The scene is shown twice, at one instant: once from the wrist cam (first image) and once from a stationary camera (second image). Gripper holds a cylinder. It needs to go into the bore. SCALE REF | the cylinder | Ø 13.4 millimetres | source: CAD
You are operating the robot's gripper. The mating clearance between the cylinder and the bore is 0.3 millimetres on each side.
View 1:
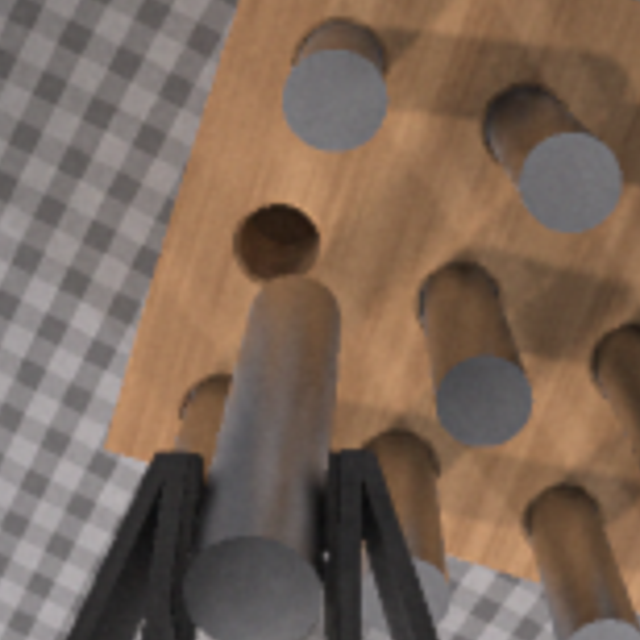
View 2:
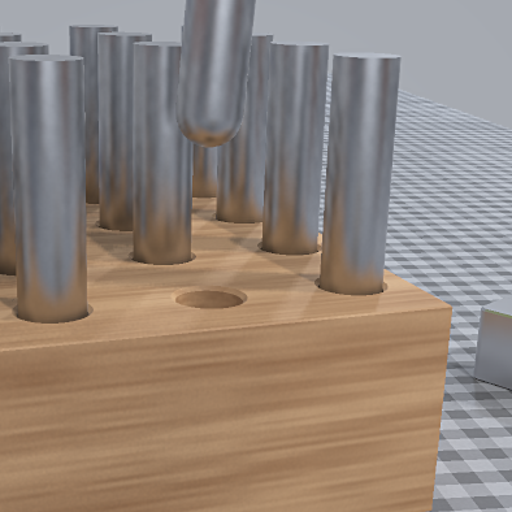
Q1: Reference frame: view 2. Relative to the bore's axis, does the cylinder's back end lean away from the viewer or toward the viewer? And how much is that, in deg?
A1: 2° away
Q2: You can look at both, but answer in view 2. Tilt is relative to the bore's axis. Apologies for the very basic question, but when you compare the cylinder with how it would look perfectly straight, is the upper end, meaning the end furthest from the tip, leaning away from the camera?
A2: Yes
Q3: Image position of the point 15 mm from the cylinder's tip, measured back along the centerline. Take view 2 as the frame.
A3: (213, 69)
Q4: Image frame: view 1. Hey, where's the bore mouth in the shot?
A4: (278, 245)
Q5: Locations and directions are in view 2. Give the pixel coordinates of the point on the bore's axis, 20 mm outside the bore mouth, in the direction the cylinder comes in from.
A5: (211, 200)
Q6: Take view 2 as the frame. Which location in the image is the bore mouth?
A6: (209, 296)
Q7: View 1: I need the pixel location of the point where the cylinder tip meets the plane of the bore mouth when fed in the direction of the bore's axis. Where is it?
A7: (305, 255)
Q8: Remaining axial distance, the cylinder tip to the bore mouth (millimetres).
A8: 29.8 mm
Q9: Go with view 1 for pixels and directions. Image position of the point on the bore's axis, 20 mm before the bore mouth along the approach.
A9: (271, 275)
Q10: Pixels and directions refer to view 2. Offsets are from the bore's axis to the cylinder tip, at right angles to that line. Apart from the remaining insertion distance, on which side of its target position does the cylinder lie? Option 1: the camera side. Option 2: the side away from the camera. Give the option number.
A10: 2
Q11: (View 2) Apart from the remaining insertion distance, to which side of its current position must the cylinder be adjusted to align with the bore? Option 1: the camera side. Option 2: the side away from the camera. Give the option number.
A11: 1
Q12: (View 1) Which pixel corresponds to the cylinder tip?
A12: (297, 304)
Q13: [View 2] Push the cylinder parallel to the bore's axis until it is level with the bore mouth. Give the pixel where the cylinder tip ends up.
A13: (202, 289)
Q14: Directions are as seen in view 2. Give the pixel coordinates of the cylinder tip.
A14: (206, 146)
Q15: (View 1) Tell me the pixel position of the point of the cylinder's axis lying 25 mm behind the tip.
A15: (286, 374)
